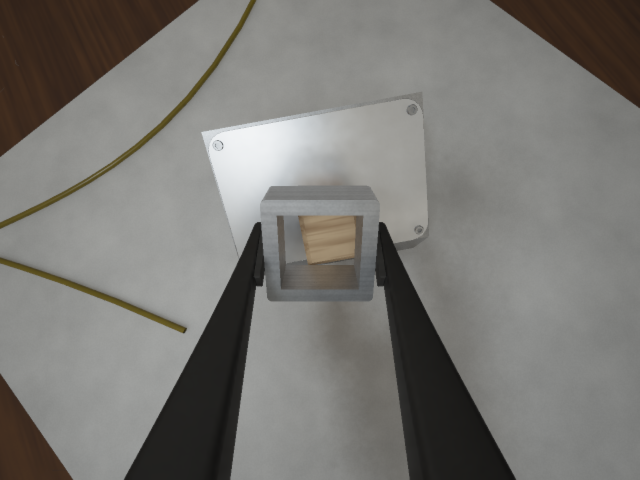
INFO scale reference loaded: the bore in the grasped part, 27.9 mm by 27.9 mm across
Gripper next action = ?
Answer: Tilt the grasped part's rear end 4° right, pivoting on its leading end. Twist it 10° counterclockwise, as seen from its rear end. Shift the grasped part 4.3 mm right and 4.4 mm away from the camera. Then slide it straight on.

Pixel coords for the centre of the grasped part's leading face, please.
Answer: (319, 233)

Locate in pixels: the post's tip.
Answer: (331, 236)

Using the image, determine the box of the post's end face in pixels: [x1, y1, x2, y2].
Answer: [303, 209, 358, 263]

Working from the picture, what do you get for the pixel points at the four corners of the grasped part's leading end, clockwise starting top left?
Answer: (268, 185), (371, 185), (365, 275), (274, 275)

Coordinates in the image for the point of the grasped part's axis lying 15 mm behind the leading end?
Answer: (320, 250)

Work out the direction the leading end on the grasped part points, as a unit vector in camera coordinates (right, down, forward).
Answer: [0.00, -0.40, 0.91]

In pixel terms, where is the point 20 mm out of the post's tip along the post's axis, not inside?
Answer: (337, 257)

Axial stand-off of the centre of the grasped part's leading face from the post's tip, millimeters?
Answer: 4.3 mm

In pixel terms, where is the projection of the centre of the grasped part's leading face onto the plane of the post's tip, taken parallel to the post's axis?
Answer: (319, 229)

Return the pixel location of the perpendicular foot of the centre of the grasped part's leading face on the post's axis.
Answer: (333, 240)
